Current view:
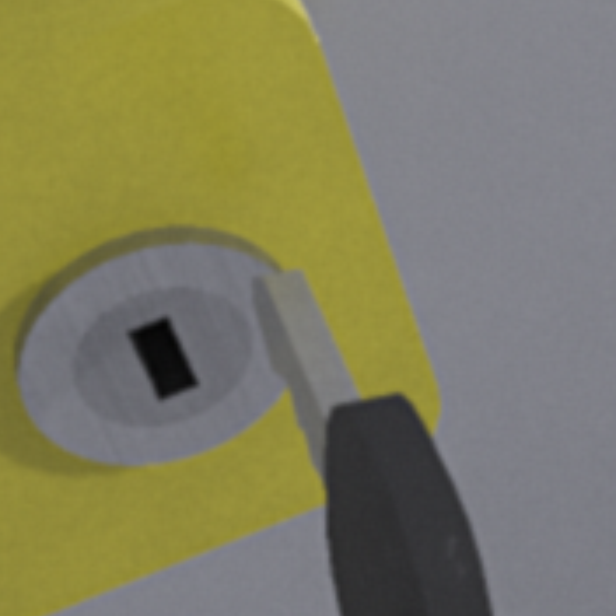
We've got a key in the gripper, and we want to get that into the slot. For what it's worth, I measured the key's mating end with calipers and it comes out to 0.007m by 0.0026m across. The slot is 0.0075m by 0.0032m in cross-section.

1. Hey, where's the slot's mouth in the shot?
(163, 358)
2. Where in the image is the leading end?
(270, 285)
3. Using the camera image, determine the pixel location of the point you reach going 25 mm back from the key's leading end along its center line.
(383, 541)
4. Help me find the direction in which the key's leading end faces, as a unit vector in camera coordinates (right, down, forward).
[-0.26, -0.66, 0.70]
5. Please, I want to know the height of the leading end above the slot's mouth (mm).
4.2 mm
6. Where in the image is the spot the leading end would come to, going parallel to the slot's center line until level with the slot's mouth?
(254, 246)
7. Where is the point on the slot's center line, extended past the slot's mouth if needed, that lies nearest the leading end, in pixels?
(176, 398)
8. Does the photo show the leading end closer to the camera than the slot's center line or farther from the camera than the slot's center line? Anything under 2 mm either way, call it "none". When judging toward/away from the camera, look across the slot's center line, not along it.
closer
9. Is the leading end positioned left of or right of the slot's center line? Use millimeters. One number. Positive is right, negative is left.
8.7
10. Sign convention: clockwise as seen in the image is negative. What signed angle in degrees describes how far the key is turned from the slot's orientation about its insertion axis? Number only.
-15.8
